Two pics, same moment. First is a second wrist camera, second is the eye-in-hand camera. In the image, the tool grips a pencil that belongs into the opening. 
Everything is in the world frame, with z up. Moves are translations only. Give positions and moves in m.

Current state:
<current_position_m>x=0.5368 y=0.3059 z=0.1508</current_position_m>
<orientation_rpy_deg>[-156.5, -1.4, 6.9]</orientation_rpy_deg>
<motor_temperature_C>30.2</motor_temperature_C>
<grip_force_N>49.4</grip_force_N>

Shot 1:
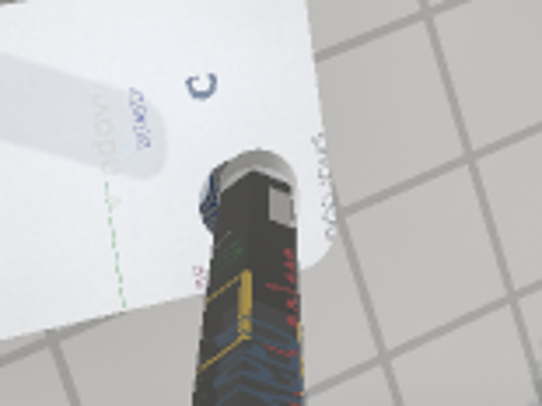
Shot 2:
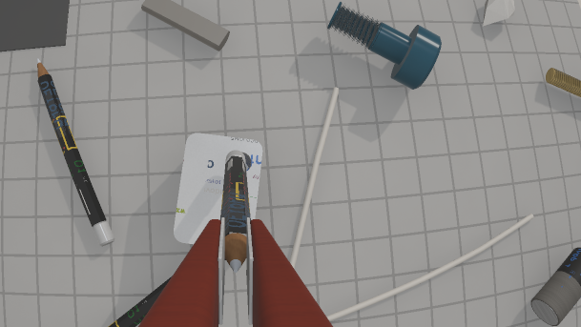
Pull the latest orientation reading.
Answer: [-156.5, -1.4, 6.9]
